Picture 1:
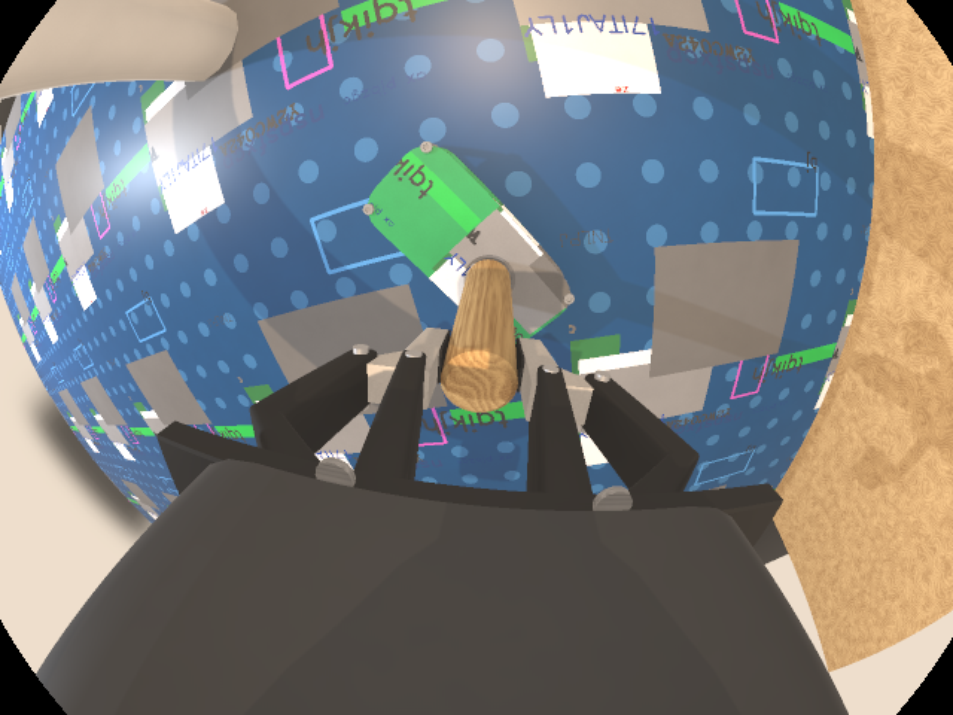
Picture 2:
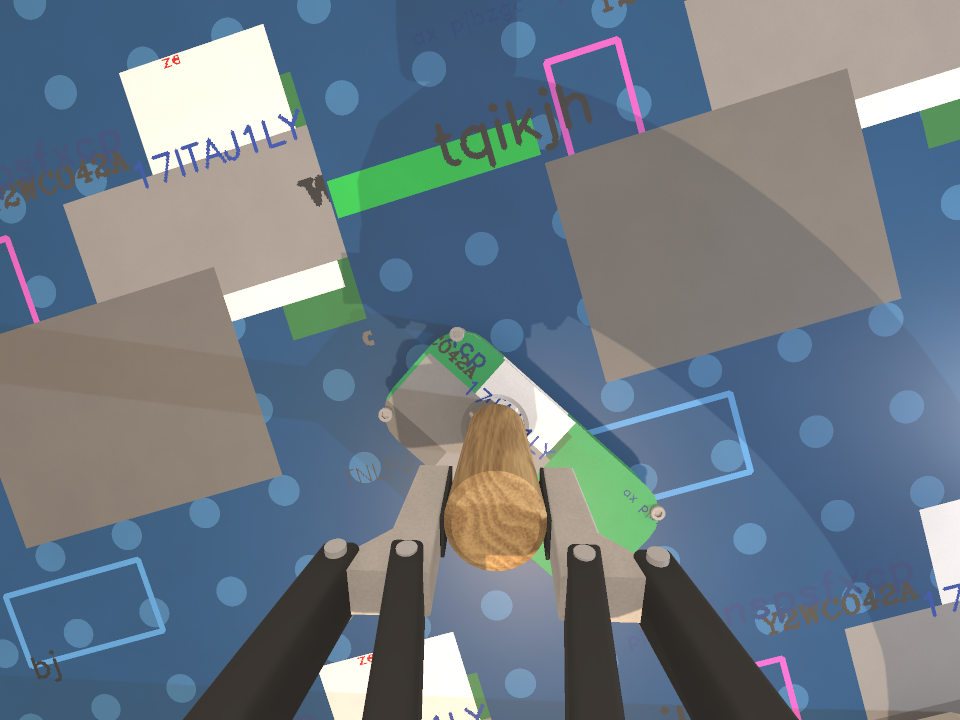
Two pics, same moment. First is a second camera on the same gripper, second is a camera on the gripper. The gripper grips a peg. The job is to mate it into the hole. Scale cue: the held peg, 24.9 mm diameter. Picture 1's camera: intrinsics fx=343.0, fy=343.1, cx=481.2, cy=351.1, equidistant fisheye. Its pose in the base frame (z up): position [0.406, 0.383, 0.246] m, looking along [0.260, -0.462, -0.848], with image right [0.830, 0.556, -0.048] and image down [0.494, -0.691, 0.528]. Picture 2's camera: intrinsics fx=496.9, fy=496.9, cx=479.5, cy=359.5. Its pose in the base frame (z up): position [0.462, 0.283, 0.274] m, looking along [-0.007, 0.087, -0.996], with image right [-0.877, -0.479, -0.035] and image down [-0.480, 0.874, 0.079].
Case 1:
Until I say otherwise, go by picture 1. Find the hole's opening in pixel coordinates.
[489, 279]
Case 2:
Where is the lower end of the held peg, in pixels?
[488, 279]
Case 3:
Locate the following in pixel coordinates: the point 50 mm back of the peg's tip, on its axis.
[484, 318]
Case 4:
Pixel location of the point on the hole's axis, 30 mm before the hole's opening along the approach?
[487, 300]
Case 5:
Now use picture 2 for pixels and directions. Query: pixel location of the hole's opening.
[495, 427]
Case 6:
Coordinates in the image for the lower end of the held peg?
[496, 431]
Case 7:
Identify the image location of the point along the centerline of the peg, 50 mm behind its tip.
[496, 464]
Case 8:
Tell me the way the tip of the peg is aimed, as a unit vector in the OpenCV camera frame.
[0.04, -0.08, 1.00]
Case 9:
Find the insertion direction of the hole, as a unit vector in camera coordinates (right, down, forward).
[0.04, -0.08, 1.00]
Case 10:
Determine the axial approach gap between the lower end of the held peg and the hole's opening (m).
0.0024 m
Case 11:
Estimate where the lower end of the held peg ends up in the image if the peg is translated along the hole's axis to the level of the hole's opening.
[496, 430]
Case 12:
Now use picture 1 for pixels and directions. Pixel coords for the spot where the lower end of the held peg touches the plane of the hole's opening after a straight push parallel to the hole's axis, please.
[488, 277]
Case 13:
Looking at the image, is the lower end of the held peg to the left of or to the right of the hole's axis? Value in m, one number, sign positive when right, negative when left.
-0.0006
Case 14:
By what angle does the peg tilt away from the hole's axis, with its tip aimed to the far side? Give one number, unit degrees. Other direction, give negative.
0
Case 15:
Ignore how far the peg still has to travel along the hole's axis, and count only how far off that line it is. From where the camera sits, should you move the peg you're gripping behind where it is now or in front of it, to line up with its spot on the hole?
Behind
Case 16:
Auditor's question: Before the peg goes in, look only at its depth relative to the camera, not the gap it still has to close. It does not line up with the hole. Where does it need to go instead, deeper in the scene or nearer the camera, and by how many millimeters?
Deeper in the scene, 1.1 mm
